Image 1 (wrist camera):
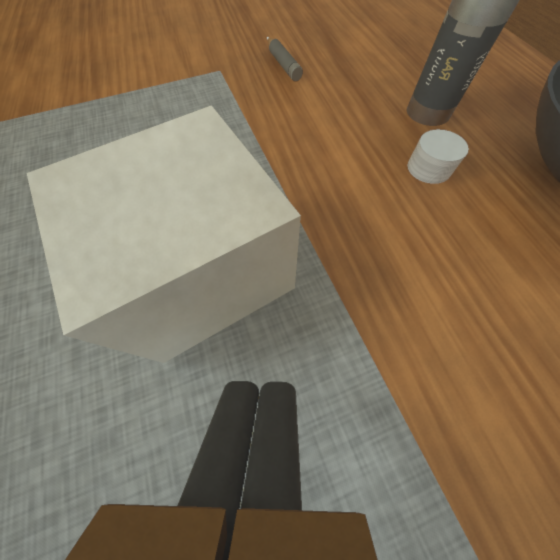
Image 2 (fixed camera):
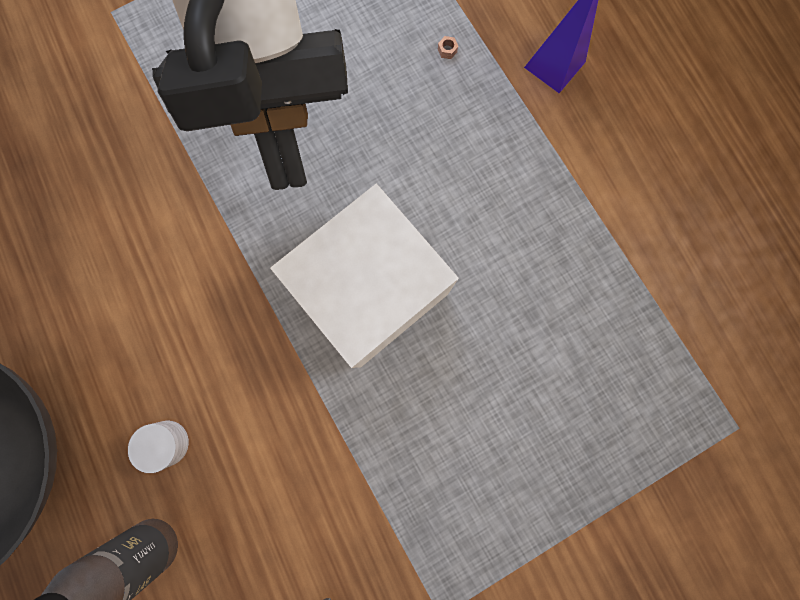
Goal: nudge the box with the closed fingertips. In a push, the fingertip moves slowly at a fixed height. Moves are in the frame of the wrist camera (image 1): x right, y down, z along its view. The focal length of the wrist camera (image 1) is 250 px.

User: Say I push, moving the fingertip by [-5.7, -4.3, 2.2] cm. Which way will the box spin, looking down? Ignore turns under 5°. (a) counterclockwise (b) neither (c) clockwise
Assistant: c

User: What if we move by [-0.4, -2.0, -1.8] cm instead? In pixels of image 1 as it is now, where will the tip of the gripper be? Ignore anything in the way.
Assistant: [242, 350]

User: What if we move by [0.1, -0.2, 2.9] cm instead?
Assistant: [267, 360]

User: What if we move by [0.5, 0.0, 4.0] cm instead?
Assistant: [275, 357]

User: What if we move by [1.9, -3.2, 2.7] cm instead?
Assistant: [302, 300]

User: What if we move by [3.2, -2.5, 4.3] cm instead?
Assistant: [324, 311]

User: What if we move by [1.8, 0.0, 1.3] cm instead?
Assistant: [304, 377]

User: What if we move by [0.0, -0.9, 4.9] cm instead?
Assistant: [266, 338]

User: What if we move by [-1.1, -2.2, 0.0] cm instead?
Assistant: [232, 332]
